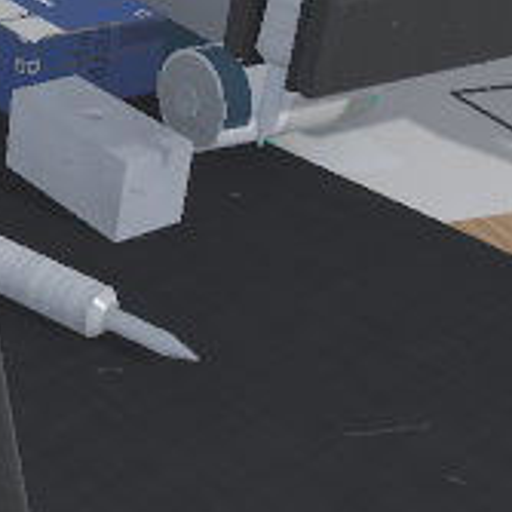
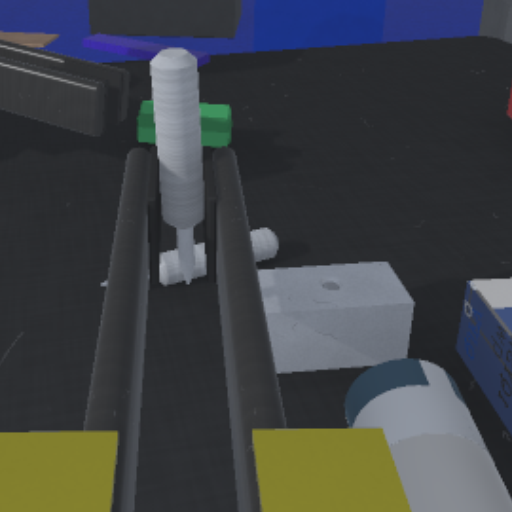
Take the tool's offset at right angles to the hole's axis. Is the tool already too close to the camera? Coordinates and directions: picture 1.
Yes
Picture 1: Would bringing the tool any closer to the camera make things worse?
Yes
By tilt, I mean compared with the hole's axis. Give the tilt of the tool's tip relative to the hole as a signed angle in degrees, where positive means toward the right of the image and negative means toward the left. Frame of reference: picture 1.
-3°
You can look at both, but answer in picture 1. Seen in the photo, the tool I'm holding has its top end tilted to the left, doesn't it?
No
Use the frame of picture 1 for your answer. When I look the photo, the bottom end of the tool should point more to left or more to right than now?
right
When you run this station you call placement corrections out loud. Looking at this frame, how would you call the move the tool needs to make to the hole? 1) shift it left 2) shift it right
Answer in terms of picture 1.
1
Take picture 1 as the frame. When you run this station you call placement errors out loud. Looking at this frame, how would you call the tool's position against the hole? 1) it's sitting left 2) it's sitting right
2
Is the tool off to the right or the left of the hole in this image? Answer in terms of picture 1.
The right
